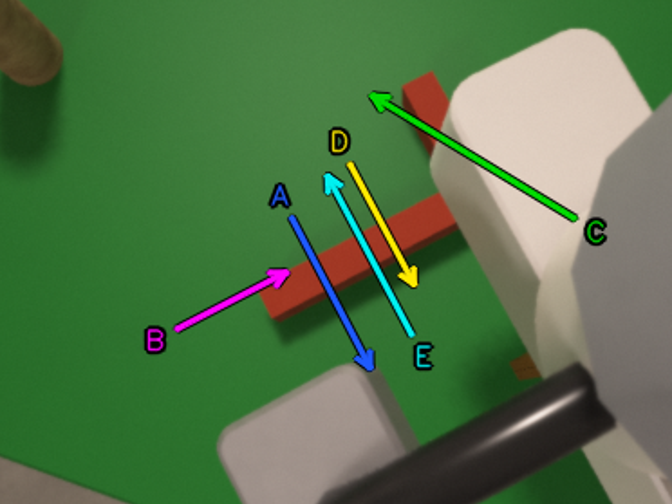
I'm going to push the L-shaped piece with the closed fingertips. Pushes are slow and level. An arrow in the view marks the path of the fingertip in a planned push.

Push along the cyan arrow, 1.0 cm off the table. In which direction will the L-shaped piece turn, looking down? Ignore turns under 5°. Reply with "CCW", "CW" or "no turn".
CW
